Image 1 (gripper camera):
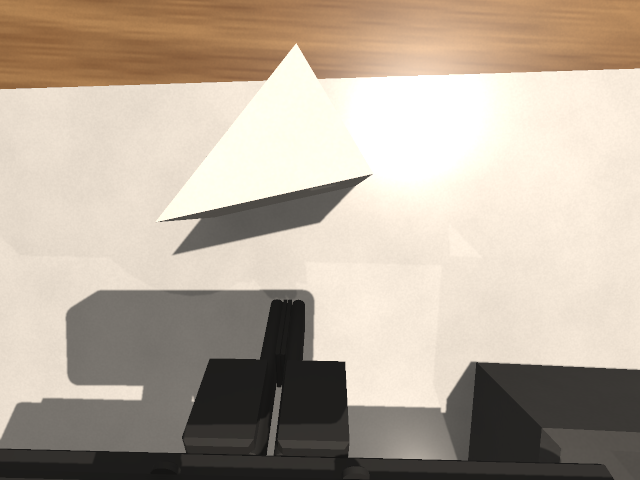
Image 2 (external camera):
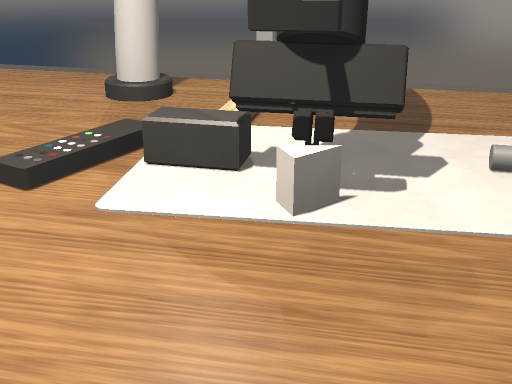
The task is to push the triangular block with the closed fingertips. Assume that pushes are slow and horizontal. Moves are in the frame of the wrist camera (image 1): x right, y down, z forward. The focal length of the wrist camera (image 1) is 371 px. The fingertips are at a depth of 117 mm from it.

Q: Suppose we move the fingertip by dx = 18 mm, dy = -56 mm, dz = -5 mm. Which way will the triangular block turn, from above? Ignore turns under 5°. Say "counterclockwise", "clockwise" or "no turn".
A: counterclockwise

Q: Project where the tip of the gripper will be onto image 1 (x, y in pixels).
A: (348, 133)

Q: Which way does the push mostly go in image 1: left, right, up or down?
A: up
